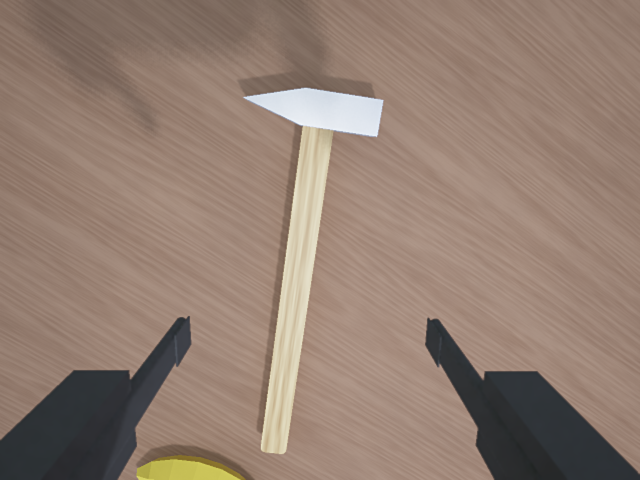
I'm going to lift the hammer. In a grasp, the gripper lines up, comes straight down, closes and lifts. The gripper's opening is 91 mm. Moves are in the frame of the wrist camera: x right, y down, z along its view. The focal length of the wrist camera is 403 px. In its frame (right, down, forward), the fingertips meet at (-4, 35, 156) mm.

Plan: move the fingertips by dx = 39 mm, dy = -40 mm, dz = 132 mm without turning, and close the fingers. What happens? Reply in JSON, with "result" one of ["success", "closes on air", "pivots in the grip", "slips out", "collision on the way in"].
{"result": "collision on the way in"}

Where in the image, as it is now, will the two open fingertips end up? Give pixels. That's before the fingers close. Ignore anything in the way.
(304, 231) and (431, 233)

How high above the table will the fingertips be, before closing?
10 mm
